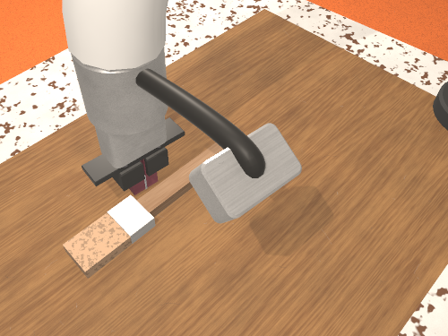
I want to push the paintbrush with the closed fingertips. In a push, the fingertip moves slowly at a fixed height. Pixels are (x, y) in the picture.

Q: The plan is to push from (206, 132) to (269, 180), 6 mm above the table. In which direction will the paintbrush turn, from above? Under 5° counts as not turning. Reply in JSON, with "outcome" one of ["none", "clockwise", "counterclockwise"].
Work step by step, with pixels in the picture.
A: In the picture, it goes mostly right.
The center of mass is at (152, 203).
The push's line passes above the center of mass.
Pushing right, above the center of mass, turns it clockwise.
Answer: {"outcome": "clockwise"}
